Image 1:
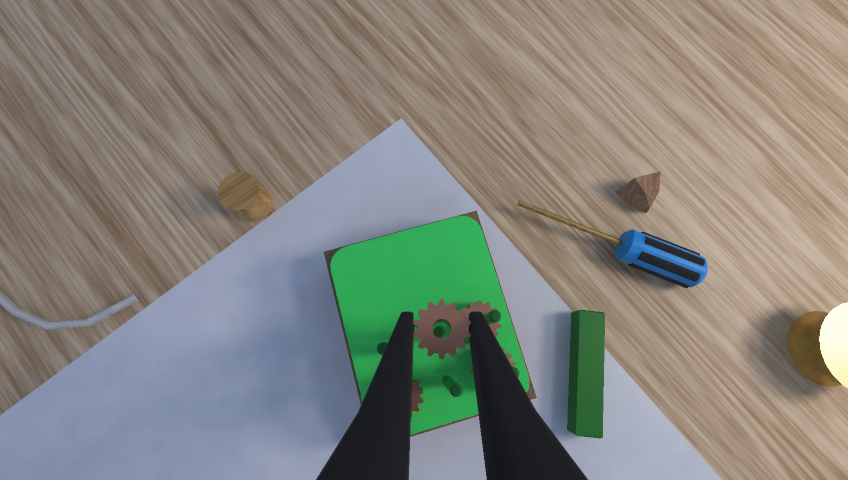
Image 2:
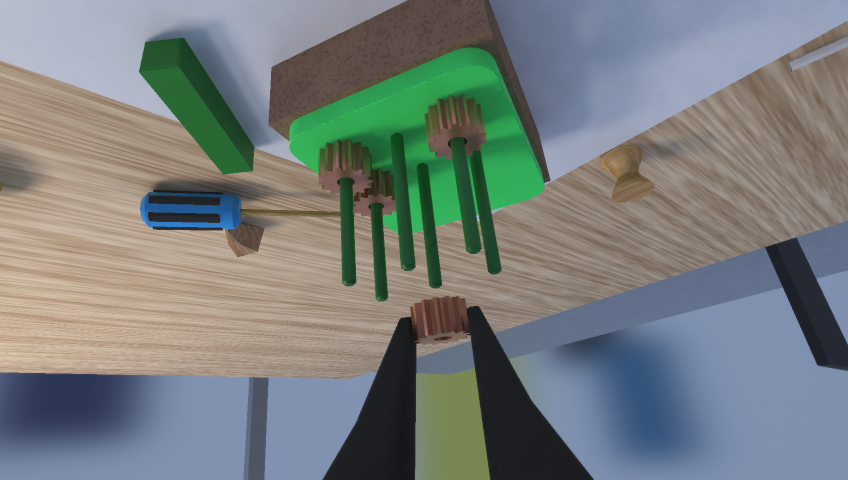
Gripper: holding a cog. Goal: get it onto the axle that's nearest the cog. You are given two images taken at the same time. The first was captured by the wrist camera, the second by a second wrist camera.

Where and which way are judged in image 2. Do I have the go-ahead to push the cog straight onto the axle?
Yes. It's lined up and straight, so slide it straight on.
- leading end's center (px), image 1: [440, 330]
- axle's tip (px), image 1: [439, 332]
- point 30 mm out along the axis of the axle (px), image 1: [444, 329]
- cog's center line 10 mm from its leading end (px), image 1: [441, 329]
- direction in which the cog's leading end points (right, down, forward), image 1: [0.00, 0.25, 0.97]
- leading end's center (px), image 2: [438, 304]
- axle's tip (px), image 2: [436, 287]
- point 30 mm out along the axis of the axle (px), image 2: [444, 363]
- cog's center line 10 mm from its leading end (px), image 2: [441, 329]
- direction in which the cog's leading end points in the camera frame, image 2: [-0.13, -0.92, 0.38]
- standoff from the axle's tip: 0.0070 m
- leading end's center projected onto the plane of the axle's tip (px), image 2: [436, 287]
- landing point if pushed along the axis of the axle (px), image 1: [439, 331]
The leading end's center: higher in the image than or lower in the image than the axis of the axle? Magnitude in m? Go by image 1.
higher, 0.0003 m
